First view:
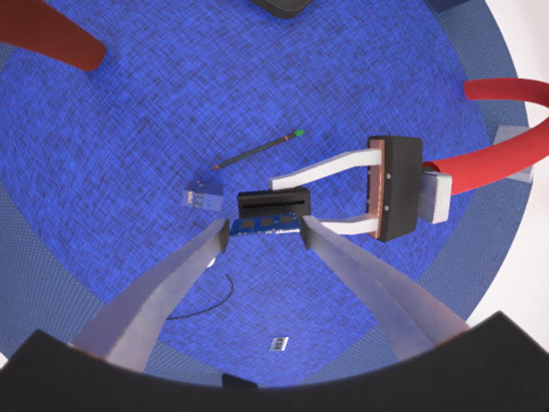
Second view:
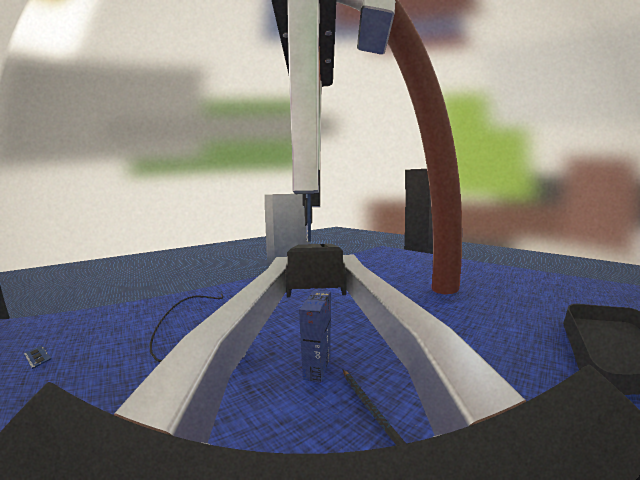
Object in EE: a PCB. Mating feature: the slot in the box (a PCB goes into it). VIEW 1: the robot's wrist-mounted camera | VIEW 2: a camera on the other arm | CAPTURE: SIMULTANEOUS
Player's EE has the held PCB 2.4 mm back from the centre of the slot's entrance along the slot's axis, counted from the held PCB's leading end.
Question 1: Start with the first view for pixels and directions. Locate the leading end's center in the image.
(264, 216)
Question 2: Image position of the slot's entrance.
(273, 204)
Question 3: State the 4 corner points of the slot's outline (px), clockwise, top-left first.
(242, 204), (304, 199), (304, 203), (242, 208)
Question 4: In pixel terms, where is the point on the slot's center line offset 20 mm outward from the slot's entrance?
(275, 212)
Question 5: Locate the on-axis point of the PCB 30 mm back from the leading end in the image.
(264, 230)
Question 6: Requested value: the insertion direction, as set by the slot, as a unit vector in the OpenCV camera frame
[-0.05, -0.24, 0.97]
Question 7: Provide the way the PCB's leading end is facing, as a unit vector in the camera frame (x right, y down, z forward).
[-0.04, -0.22, 0.97]
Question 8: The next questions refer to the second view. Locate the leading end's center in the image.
(308, 241)
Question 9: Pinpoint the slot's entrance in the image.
(323, 245)
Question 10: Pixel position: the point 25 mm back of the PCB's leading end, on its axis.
(307, 200)
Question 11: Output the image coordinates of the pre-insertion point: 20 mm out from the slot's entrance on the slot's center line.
(322, 210)
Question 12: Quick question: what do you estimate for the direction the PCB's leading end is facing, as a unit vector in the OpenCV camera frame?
[0.01, 1.00, -0.04]
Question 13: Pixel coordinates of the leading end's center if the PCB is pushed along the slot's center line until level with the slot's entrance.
(308, 245)
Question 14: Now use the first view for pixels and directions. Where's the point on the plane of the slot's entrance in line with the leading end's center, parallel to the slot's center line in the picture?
(264, 215)
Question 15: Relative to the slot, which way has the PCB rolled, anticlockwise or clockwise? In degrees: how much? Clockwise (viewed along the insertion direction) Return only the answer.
Anticlockwise, 3°
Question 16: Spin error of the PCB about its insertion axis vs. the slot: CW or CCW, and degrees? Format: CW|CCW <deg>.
CCW 3
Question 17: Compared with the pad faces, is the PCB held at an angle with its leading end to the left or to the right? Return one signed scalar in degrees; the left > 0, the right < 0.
0
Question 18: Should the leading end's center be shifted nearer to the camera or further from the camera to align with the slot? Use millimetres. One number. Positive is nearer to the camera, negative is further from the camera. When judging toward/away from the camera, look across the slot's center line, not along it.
8.3
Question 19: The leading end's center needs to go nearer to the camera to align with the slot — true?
Yes
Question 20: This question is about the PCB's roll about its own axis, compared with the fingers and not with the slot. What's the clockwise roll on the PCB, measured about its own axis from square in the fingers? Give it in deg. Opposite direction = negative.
-5
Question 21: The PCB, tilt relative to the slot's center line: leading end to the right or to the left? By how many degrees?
Right, 1°
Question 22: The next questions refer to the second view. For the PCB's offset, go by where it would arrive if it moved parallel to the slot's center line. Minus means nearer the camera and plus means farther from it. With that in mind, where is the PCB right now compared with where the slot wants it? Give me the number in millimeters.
+8.3 mm
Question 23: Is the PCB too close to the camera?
No.
